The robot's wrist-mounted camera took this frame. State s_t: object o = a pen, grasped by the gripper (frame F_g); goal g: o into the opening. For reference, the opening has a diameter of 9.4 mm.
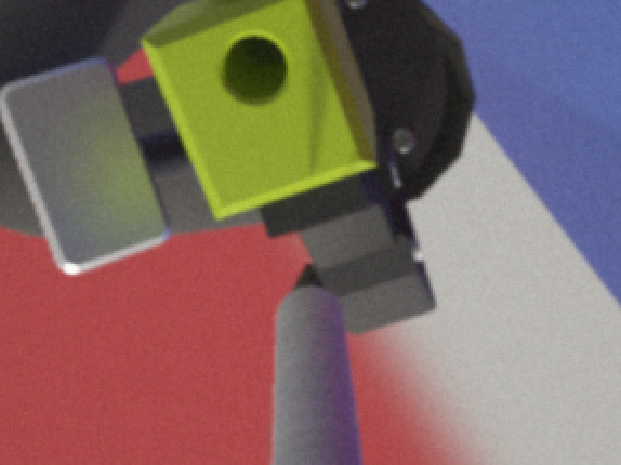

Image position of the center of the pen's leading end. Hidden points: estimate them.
(307, 265)
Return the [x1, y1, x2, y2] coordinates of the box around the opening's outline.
[222, 35, 287, 101]
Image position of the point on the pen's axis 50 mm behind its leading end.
(315, 431)
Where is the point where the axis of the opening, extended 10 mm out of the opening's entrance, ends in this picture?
(248, 82)
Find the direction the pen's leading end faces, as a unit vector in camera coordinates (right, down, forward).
[-0.01, -0.38, 0.93]
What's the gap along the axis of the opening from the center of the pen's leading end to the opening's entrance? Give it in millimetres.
Unclear from nearly end-on: probably 2 to 18 mm. A side view would help.
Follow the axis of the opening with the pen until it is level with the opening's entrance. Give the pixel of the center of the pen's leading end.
(309, 250)
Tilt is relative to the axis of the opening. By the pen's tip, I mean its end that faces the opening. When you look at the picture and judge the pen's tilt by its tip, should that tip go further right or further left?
The tip should go further right.
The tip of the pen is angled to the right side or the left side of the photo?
It is angled to the left side.
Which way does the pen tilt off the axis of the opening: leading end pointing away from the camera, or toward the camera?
away
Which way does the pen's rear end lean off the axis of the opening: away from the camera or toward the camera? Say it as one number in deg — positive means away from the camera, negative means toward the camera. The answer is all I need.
-2
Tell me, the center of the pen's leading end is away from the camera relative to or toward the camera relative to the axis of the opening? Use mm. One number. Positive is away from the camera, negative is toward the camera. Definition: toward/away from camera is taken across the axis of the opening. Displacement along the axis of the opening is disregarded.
25.3
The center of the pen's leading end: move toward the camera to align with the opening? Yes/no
yes
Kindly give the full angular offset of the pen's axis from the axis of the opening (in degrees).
4°
